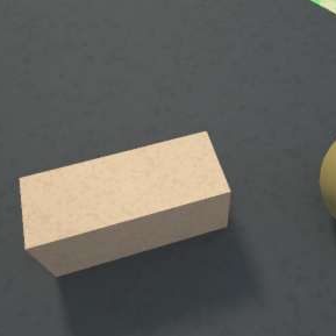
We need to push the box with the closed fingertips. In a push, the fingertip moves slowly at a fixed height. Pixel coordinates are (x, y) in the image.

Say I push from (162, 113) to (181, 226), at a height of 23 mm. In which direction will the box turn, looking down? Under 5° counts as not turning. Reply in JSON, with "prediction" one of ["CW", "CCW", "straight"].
{"prediction": "CW"}
